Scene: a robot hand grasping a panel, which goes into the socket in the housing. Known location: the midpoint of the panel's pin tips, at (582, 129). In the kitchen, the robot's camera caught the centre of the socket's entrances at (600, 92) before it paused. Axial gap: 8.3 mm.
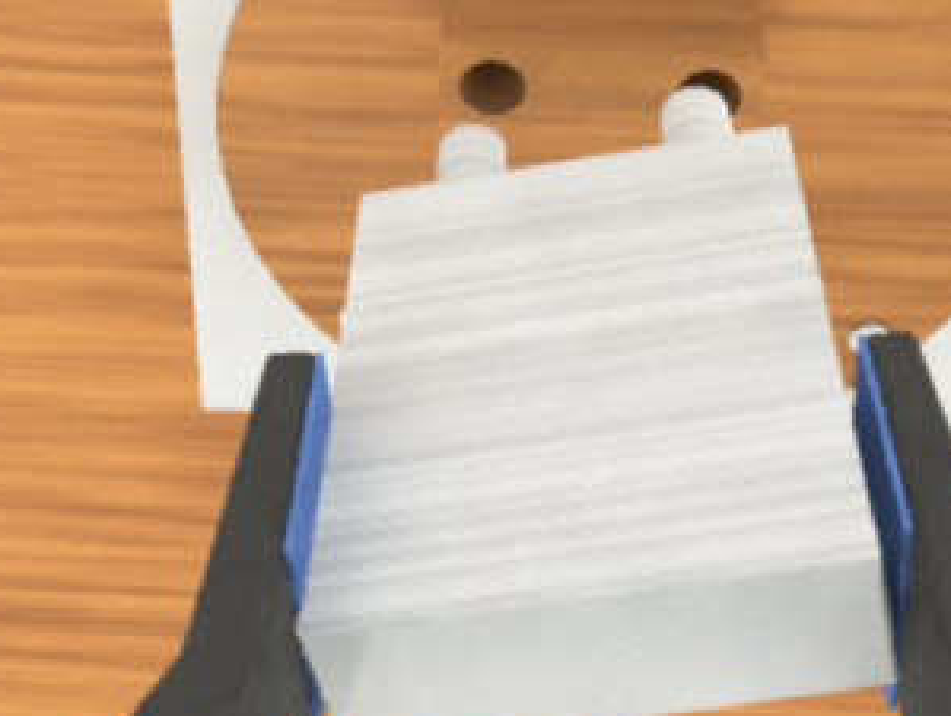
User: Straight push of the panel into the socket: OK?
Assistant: Not yet. Twist the panel 14 degrees clockwise, as seen from its back end. Move the panel 2.1 mm to the right and 1.0 mm away from the viewer. Then guide it straight in.
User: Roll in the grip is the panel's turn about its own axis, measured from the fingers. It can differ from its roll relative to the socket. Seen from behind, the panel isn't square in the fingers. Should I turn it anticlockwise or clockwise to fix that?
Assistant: clockwise
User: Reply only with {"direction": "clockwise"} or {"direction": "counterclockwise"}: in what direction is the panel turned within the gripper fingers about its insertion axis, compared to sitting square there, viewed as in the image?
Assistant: {"direction": "counterclockwise"}
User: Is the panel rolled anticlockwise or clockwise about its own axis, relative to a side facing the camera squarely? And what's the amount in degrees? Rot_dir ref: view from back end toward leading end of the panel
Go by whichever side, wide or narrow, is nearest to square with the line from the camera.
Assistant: anticlockwise, 9 degrees
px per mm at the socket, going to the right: 8.2
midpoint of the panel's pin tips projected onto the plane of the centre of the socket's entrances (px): (582, 86)
